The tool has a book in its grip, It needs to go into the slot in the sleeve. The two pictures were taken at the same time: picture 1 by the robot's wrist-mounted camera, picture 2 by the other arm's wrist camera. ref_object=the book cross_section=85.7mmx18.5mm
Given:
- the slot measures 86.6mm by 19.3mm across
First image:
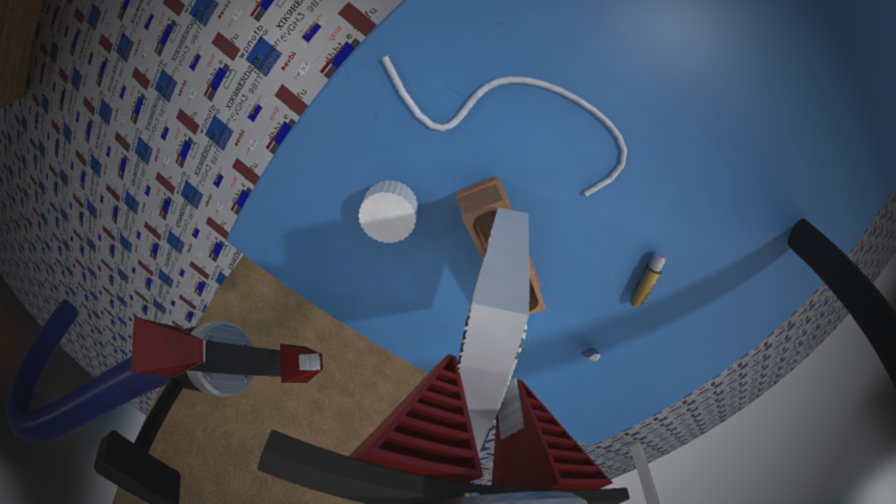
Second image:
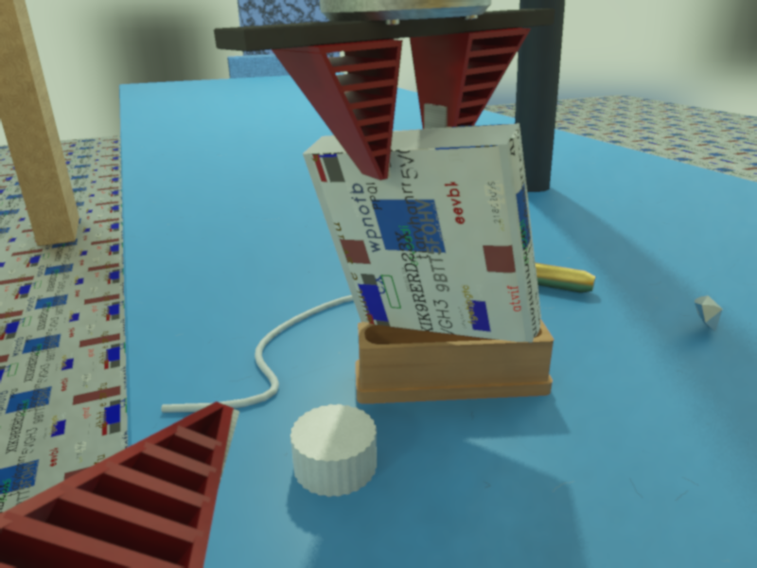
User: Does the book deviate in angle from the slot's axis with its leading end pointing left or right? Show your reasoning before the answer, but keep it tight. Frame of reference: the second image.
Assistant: Leading end at [447, 319]
50 mm back along its center line: [425, 229]
If it were straight, that would be at [451, 218]
The difference has a component of 24.7 px left
At about 2.36 px/mm, that's 24.7 / 2.36 = 10.5 mm
Its back end leans asin(10.5 / 50) = 12° that way, so its leading end points right
Answer: right
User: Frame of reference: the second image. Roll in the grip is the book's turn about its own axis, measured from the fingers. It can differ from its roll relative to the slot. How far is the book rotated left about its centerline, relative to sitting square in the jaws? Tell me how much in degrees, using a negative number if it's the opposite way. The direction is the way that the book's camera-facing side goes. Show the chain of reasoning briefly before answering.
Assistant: Across its leading end, its midline runs from [368, 310] to [539, 329]
Square in the fingers, that would run from [392, 288] to [516, 359]
So it's rolled about 27° right
Answer: -27
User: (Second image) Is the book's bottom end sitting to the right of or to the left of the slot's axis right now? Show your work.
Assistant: Leading end at [447, 319], slot at [453, 331]
Gap along the axis ≈ 10.7 mm
Pushed straight in, it lands at [446, 339]
Its miss has a component of 6.5 px left
Scale that way ≈ 2.09 px/mm
Offset = 6.5 / 2.09 = 3.1 mm
Answer: left
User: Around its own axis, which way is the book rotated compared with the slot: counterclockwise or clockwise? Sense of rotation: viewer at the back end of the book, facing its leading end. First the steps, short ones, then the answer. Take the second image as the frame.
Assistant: Across its leading end, its midline runs from [368, 310] to [539, 329]
Matched to the slot, that would run from [359, 341] to [537, 297]
So it's rolled about 31° clockwise
Answer: clockwise
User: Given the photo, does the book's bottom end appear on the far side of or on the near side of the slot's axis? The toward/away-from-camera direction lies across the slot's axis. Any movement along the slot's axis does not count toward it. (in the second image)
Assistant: near side
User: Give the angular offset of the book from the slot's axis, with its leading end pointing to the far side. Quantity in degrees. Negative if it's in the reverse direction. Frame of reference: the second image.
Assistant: 11
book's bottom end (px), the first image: [498, 278]
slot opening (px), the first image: [509, 268]
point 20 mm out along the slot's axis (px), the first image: [515, 290]
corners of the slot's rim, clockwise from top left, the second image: [363, 324], [534, 318], [546, 337], [365, 345]
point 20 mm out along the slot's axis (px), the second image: [454, 294]
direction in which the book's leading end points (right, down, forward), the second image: [0.25, 0.79, 0.56]
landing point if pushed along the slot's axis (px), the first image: [496, 267]
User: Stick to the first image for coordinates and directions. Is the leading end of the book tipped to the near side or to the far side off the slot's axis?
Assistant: far side
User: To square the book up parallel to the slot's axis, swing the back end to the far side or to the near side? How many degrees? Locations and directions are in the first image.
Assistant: 13° to the far side
